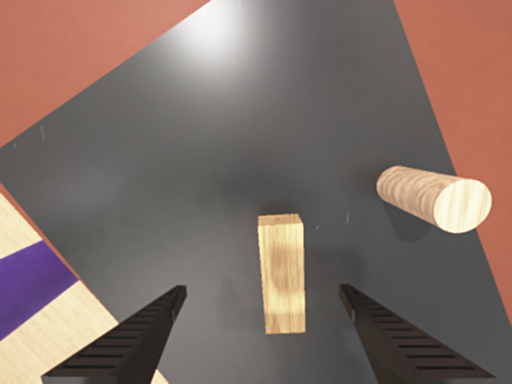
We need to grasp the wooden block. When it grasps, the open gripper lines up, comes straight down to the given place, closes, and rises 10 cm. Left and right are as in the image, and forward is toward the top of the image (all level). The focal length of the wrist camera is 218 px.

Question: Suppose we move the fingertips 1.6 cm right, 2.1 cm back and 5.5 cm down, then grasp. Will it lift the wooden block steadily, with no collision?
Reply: Yes.

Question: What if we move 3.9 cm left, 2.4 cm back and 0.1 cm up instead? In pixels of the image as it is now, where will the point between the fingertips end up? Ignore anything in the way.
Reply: (192, 326)

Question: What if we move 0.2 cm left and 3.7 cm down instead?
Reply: (258, 254)

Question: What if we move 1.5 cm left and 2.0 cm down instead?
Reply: (238, 268)

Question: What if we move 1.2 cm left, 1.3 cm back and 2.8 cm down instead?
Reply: (243, 278)

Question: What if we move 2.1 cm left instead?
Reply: (223, 289)

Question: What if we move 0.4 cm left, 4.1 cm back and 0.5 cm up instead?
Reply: (253, 360)
